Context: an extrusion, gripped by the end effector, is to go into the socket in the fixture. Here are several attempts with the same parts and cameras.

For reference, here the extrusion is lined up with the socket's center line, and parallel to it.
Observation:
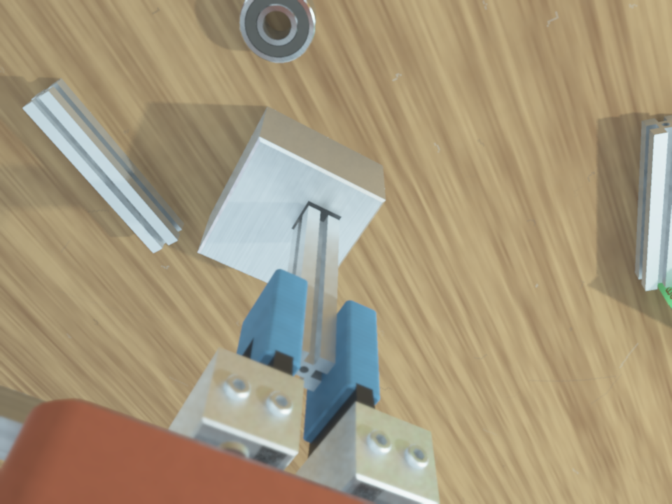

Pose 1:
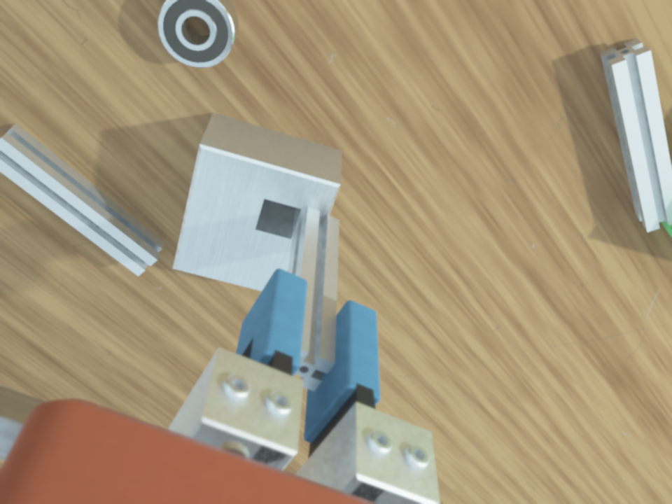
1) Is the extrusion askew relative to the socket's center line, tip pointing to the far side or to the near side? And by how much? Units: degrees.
0 deg

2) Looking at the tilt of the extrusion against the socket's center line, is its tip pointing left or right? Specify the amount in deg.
0 deg

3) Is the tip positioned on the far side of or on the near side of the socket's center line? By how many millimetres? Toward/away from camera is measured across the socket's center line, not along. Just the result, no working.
0.5 mm to the far side

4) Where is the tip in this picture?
(316, 226)

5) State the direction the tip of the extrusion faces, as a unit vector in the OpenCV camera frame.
[0.02, -0.57, 0.82]

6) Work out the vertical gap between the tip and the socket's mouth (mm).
0.2

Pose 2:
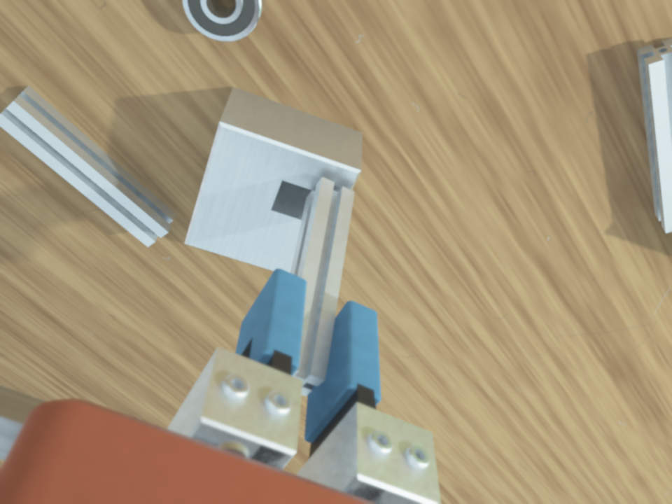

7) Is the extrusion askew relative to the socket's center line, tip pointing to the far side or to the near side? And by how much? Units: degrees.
13 deg to the near side

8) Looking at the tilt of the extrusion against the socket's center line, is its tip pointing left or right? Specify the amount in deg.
3 deg right

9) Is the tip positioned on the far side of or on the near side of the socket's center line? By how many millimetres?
4.9 mm to the near side

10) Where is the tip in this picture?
(330, 194)

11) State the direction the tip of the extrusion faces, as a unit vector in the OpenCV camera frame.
[0.13, -0.77, 0.62]

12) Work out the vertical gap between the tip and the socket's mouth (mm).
1.4

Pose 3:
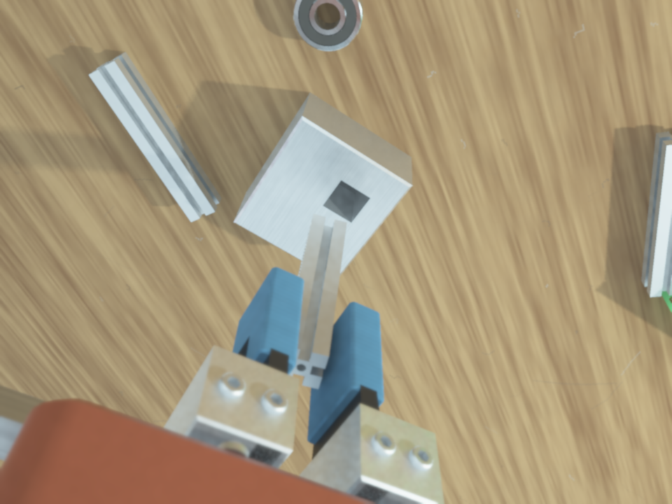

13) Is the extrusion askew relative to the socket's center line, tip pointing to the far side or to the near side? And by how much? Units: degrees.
0 deg

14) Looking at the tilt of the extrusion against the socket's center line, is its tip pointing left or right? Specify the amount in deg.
0 deg

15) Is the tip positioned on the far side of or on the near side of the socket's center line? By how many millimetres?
0.8 mm to the far side

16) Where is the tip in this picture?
(326, 232)

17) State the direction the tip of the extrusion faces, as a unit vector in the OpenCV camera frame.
[0.08, -0.53, 0.84]

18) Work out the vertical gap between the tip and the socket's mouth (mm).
18.9
